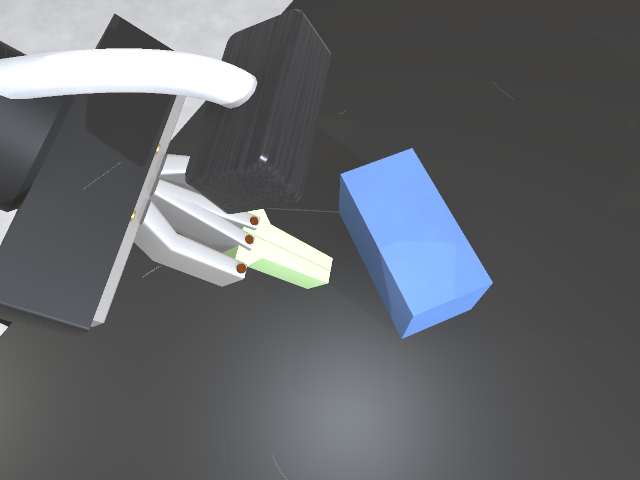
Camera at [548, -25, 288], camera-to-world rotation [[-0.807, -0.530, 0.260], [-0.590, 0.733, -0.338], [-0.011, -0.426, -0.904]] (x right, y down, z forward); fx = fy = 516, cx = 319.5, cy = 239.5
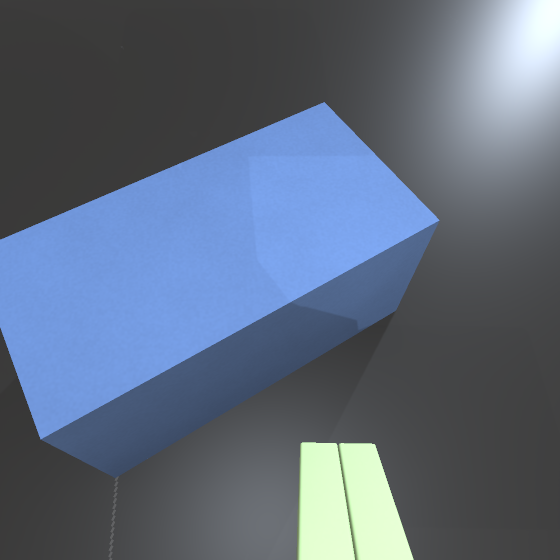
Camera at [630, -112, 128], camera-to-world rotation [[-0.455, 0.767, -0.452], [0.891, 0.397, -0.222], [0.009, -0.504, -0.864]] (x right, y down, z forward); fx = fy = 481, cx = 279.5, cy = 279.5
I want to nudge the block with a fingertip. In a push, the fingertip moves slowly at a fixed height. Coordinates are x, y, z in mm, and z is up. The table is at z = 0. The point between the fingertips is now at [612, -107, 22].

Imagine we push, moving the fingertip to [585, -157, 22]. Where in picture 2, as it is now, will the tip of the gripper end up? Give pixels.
[198, 280]

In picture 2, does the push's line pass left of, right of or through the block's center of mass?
Left of it

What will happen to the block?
It slides, and turns clockwise by about 30° (seen from above).

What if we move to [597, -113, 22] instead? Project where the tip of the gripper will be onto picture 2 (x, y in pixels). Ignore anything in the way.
[339, 400]

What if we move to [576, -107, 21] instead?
[395, 337]

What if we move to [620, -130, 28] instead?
[219, 456]

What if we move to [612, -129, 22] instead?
[244, 432]
